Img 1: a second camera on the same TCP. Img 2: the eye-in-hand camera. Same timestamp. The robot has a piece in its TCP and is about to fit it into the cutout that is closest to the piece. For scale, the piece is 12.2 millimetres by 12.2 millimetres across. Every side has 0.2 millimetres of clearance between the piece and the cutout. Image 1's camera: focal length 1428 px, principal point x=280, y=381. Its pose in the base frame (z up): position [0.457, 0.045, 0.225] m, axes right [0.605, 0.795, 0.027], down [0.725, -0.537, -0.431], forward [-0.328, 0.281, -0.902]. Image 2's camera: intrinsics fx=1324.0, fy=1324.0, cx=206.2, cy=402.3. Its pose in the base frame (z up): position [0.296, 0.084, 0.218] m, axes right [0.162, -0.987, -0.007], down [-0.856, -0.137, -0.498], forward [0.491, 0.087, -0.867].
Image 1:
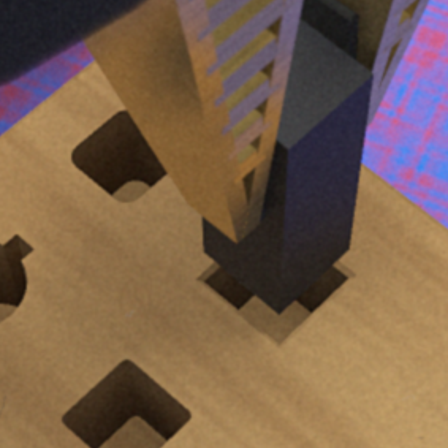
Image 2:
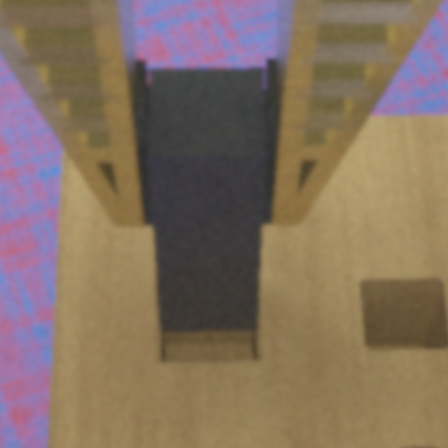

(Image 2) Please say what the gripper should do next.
It's lined up and straight, so slide it straight in.
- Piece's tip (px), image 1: x=276, y=250
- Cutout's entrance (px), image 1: x=276, y=277
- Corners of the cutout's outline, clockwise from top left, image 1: x=203, y=278, x=273, y=214, x=349, y=275, x=279, y=342
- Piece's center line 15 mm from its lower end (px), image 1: x=280, y=179
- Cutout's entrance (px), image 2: x=208, y=316
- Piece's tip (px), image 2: x=208, y=291
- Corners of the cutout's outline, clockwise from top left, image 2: x=160, y=278, x=254, y=276, x=258, y=356, x=160, y=358
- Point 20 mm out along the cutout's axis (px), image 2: x=207, y=222
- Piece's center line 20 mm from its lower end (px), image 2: x=207, y=190
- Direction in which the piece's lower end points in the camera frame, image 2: [0.01, 0.50, 0.87]
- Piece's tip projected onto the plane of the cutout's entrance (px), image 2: x=208, y=317
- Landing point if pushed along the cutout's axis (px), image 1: x=275, y=276
